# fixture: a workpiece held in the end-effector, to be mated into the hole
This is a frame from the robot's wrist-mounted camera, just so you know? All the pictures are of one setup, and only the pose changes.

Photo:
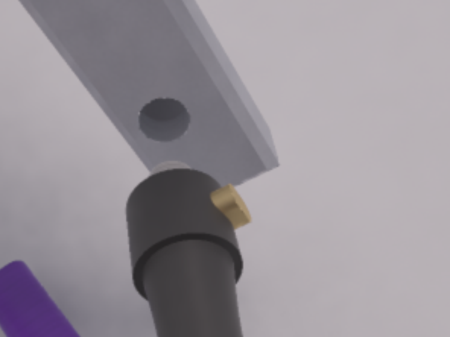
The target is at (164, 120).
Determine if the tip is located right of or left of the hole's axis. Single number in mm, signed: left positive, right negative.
-0.5

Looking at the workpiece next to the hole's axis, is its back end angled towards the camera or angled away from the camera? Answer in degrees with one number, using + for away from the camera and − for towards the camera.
+3

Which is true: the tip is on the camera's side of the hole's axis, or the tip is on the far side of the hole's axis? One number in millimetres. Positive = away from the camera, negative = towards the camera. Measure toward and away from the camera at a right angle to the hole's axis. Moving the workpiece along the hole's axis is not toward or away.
+4.5

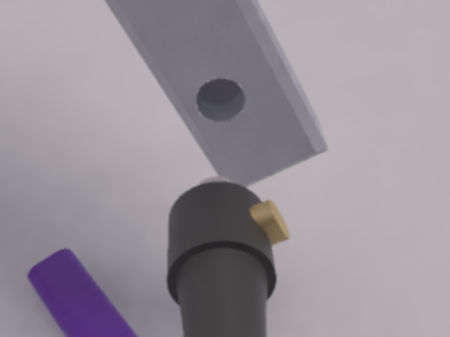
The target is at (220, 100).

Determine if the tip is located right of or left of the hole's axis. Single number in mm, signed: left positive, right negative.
+2.4

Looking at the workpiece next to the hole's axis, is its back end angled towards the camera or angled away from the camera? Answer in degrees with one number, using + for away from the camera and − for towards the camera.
+1

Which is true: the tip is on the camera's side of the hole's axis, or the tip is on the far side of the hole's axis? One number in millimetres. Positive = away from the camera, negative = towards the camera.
+8.5

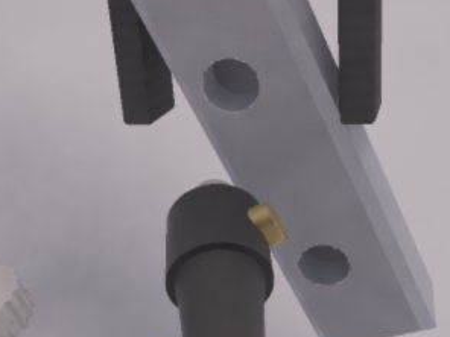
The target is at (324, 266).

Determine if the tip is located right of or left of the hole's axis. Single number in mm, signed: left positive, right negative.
+22.6

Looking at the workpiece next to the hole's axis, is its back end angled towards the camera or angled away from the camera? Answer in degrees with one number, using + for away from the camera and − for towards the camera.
+1

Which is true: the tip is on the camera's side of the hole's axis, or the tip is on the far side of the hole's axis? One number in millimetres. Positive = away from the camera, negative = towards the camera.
-11.0

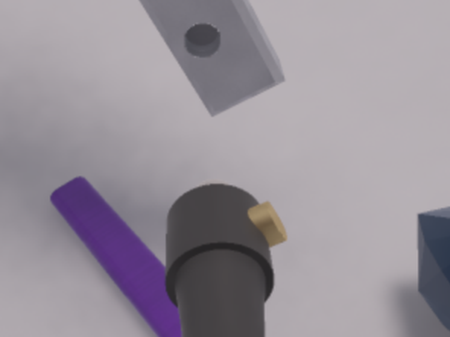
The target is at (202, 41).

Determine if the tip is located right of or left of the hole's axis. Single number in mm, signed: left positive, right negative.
0.0

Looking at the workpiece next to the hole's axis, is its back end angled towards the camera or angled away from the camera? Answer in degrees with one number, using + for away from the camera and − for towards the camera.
0

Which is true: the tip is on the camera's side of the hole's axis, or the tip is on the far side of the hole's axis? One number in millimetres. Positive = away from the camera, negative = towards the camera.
0.0
